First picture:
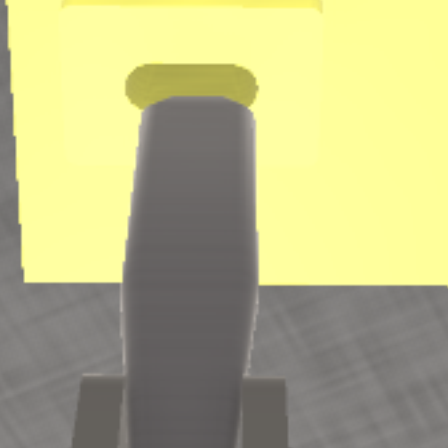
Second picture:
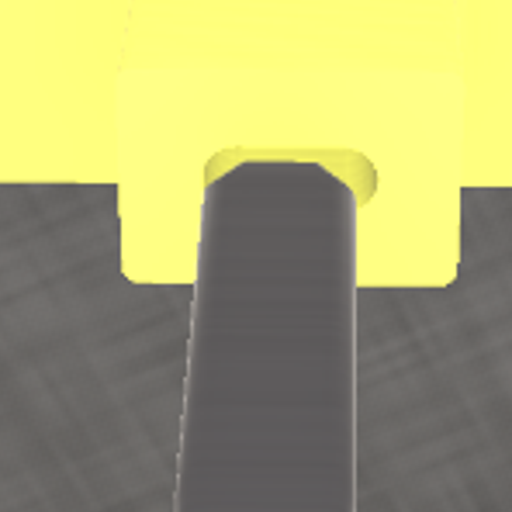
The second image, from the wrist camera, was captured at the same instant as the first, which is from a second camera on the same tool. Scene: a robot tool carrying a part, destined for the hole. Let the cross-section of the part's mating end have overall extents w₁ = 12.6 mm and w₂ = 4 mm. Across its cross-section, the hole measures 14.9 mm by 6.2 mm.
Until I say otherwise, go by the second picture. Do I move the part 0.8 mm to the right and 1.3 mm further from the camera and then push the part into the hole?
Not yet. Tilt the part's rear end 6° nearer to the camera, pivoting on its leading end. Then make that move, and slide it straight in.
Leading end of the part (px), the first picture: (198, 106)
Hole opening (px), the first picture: (191, 88)
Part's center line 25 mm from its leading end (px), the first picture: (193, 206)
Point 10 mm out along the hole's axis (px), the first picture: (189, 133)
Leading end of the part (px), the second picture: (280, 173)
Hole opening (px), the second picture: (289, 179)
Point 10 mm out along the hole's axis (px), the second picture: (287, 236)
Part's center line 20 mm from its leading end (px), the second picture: (273, 315)
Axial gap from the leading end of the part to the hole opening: 1.5 mm
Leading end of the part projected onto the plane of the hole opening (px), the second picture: (280, 165)
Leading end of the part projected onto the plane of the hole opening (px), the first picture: (198, 99)

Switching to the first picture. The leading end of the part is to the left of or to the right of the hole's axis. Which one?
Right

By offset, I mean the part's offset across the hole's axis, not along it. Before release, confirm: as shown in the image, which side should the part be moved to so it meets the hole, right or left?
Left
